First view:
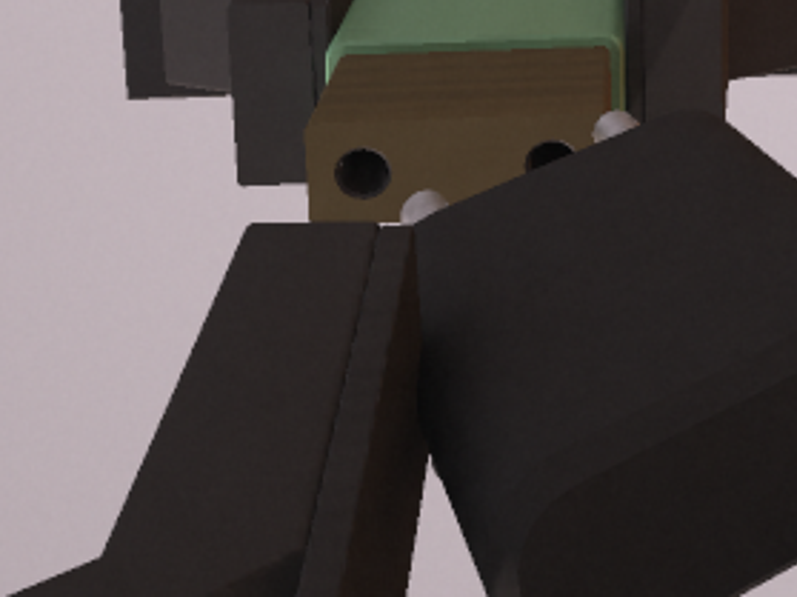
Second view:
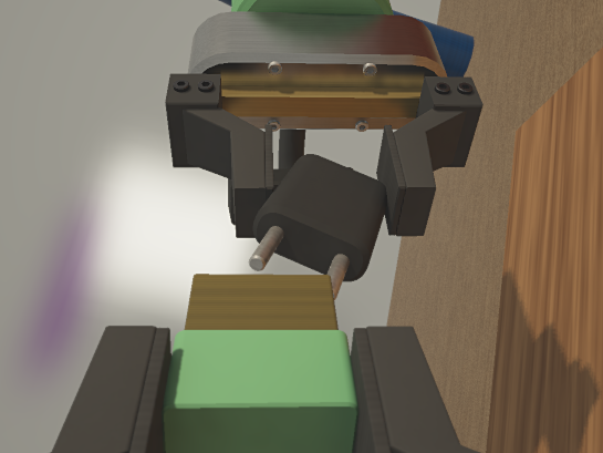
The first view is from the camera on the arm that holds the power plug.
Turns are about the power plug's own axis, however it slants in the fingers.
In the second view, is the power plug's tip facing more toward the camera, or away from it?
Toward
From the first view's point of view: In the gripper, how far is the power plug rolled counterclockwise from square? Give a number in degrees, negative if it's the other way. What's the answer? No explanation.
17.2
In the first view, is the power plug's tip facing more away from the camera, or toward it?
Away
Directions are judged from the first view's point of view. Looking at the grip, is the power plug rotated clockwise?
No
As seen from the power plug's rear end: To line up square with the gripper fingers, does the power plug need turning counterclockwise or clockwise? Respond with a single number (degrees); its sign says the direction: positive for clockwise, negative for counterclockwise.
17.2
